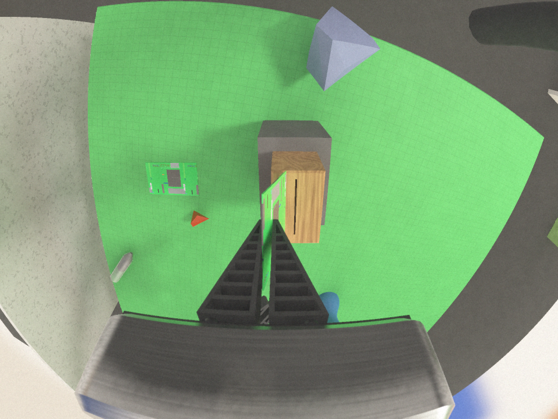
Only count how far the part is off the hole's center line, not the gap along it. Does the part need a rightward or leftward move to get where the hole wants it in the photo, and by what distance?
Rightward, 8 mm
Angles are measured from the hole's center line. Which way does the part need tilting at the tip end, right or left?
Left
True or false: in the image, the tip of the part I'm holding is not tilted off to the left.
True
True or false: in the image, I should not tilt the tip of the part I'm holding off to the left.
False
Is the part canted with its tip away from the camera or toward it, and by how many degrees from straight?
Tip away from the camera, 14°
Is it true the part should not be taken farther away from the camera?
No
